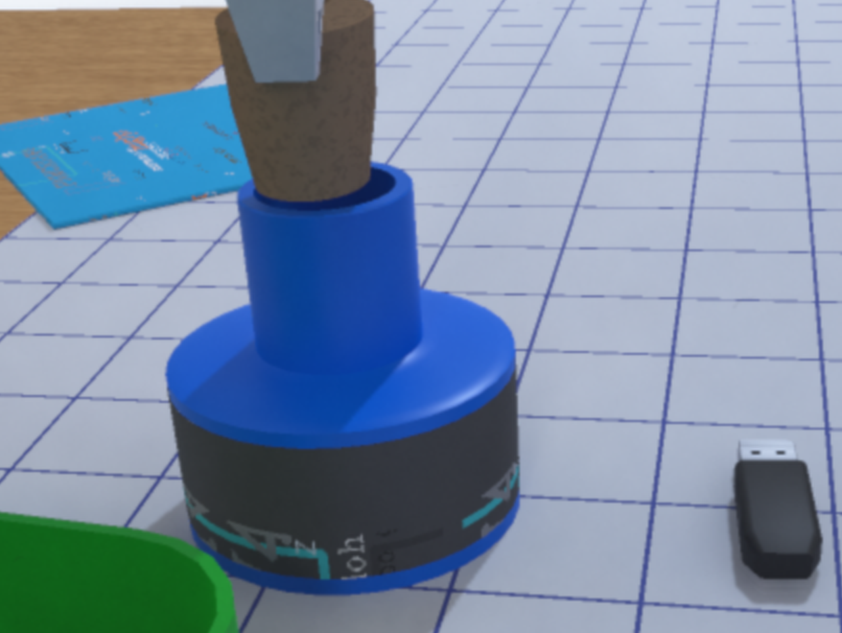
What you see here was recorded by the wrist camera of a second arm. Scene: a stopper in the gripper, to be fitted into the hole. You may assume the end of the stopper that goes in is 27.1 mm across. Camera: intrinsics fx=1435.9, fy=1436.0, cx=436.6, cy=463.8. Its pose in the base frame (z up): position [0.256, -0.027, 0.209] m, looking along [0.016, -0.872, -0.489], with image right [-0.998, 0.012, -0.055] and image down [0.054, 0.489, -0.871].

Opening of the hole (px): (324, 186)
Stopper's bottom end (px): (312, 179)
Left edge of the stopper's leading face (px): (254, 184)
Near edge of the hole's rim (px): (327, 209)
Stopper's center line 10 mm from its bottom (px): (306, 128)
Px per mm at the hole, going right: 5.1
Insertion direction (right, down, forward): [0.06, 0.87, 0.49]
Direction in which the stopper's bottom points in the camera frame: [0.05, 0.84, 0.54]
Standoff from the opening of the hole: 3 mm
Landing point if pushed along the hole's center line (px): (313, 193)

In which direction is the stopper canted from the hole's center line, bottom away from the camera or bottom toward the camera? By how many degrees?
Away, 3°

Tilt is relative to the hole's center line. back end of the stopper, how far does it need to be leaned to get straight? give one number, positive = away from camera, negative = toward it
+3°

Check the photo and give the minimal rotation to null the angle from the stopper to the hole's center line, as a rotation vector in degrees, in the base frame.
[3, 0, 0]

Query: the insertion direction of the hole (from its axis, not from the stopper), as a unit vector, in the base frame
[0.00, 0.00, -1.00]

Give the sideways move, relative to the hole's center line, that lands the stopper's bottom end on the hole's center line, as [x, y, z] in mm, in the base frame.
[-1.9, -4.0, 0.0]

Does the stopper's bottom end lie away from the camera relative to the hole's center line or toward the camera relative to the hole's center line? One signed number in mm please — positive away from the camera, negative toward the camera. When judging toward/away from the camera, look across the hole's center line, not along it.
-4
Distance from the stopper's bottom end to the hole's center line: 4 mm
